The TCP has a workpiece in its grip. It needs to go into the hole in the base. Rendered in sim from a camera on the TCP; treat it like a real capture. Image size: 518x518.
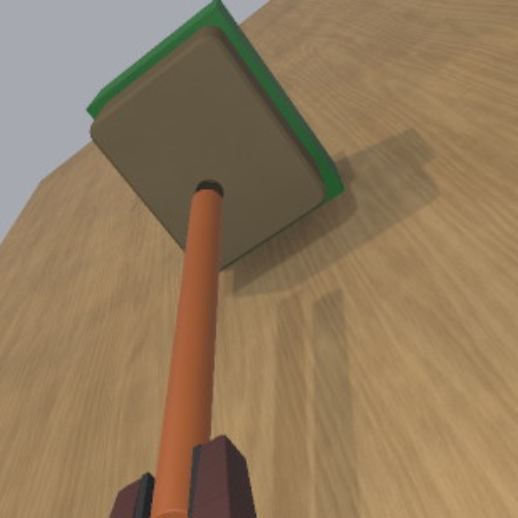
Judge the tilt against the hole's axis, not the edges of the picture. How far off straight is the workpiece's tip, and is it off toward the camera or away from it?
6°, toward the camera
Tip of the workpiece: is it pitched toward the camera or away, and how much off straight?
Toward, 6°
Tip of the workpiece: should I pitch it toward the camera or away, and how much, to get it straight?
Away, 6°
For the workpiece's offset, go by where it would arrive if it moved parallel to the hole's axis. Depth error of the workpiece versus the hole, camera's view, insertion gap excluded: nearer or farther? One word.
nearer
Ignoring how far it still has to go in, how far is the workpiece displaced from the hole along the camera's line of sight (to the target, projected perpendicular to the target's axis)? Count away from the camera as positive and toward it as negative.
-7.2 mm
